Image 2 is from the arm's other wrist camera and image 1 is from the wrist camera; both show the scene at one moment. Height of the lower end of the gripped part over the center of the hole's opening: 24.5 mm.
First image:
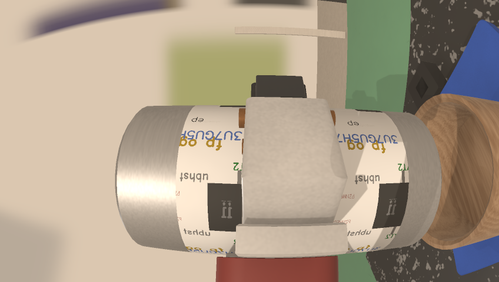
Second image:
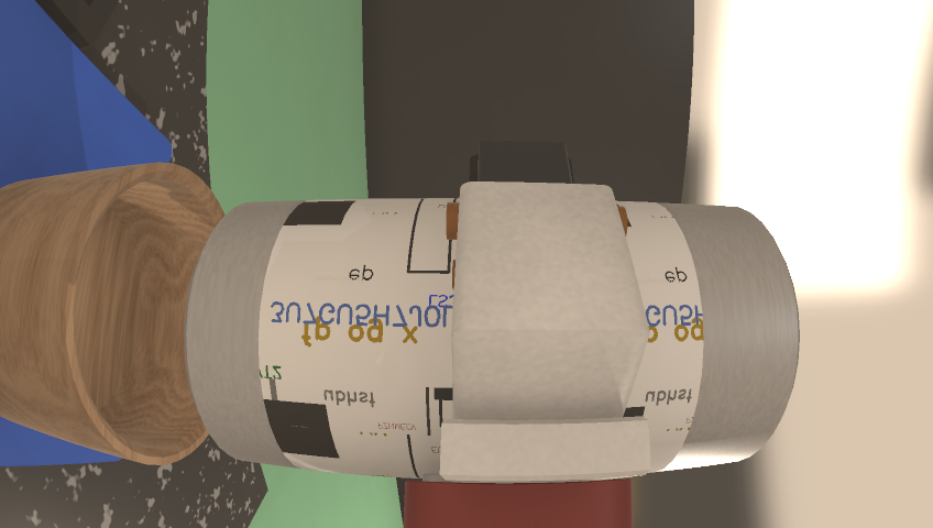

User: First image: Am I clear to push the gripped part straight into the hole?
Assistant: Yes. It's lined up and straight, so guide it straight in.
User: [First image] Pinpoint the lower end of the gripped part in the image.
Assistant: (402, 179)
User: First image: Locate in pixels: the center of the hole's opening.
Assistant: (439, 172)
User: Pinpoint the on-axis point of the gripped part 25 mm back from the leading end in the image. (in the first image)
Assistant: (355, 180)
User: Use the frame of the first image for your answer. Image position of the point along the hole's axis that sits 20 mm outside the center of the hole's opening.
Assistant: (409, 173)
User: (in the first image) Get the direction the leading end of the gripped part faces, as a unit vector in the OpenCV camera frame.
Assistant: [1.00, 0.02, -0.03]
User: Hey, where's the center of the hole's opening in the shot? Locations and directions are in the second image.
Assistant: (174, 314)
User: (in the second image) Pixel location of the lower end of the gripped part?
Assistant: (250, 331)
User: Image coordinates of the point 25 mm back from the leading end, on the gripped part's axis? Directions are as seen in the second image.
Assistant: (348, 336)
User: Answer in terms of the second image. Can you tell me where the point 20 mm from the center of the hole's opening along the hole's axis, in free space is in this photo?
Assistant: (237, 319)
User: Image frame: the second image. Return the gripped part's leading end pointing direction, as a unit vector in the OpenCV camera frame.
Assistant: [-1.00, -0.01, 0.02]
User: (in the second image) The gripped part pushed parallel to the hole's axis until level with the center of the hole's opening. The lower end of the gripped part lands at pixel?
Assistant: (171, 325)
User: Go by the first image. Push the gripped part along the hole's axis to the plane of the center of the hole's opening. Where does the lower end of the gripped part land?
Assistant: (440, 177)
